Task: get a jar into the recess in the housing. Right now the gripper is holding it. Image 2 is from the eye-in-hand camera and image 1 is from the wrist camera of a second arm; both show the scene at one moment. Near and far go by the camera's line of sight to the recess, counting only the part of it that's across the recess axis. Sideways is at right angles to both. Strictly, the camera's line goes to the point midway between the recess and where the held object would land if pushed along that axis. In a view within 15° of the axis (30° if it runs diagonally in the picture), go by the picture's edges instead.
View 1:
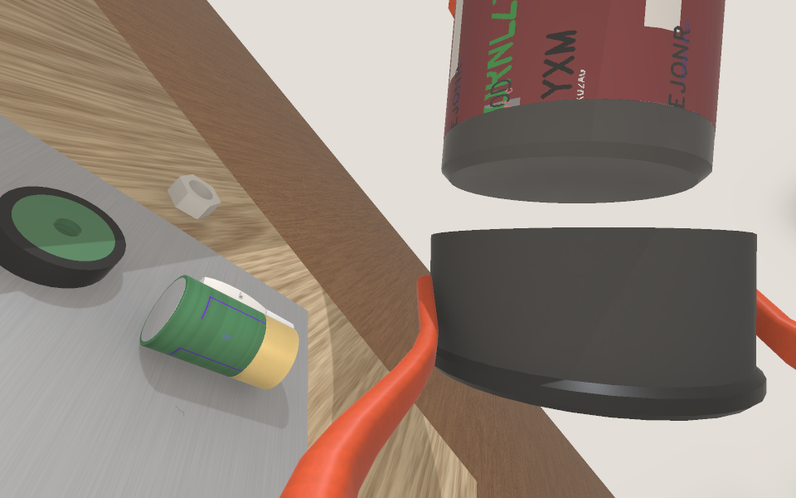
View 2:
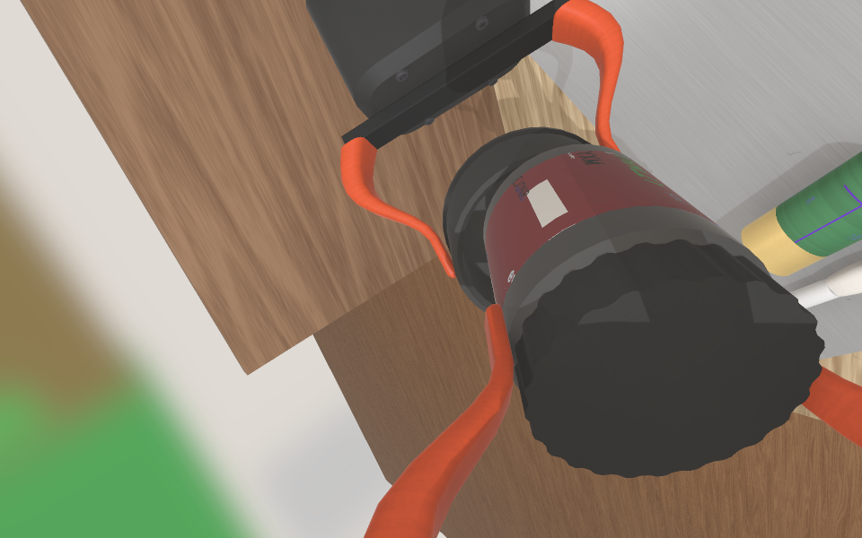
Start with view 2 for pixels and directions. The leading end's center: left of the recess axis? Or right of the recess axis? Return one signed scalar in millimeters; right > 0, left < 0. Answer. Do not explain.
9.1

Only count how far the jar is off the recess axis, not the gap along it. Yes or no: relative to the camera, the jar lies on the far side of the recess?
No

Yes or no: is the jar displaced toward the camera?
Yes

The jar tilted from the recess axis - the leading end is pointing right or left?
Right

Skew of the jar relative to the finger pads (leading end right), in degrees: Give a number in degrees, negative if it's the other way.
1
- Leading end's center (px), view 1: (559, 185)
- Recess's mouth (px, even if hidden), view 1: (569, 237)
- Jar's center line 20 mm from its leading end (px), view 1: (566, 100)
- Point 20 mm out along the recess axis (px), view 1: (570, 160)
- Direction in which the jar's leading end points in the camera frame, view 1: [-0.09, 1.00, -0.02]
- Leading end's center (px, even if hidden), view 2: (566, 226)
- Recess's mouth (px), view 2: (548, 248)
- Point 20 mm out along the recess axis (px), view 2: (566, 275)
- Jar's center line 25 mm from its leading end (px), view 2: (589, 265)
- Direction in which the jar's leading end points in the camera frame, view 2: [0.02, -0.52, 0.85]
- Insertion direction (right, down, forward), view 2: [-0.04, -0.49, 0.87]
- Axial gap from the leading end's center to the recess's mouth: 11.2 mm
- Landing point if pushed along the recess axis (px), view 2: (556, 213)
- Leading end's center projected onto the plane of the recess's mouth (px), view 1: (558, 234)

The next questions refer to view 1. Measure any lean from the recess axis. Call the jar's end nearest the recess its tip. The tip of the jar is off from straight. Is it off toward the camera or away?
toward

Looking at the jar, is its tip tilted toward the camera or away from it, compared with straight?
toward

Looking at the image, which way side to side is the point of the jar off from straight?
Left

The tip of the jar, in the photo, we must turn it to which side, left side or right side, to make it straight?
right
